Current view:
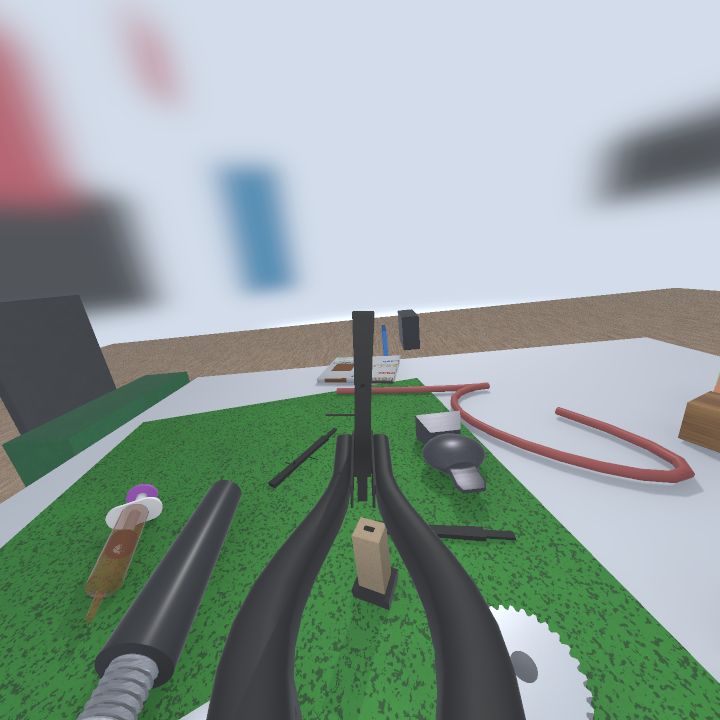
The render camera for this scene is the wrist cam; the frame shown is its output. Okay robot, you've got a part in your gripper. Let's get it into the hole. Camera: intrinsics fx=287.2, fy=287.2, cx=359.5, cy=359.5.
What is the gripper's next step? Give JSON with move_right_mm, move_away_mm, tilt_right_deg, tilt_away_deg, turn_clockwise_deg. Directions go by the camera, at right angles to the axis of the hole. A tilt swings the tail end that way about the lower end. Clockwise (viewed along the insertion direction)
{"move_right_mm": 1.2, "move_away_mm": 1.1, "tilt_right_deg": -5, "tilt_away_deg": 8, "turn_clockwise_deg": 22}
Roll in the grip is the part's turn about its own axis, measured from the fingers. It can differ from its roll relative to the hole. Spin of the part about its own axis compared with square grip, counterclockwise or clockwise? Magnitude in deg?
Can't tell exactly from this view: probably between 5.0 deg clockwise and 24.0 deg counterclockwise. I'd look again from closer, or from another side.
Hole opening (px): (369, 528)
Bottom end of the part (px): (362, 499)
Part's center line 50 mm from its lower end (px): (362, 385)
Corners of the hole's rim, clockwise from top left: (365, 525), (375, 527), (373, 532), (363, 529)
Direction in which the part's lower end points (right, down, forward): [0.00, 0.90, 0.44]
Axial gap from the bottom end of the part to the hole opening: 15.7 mm
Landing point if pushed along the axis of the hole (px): (366, 531)
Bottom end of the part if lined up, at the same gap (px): (365, 497)
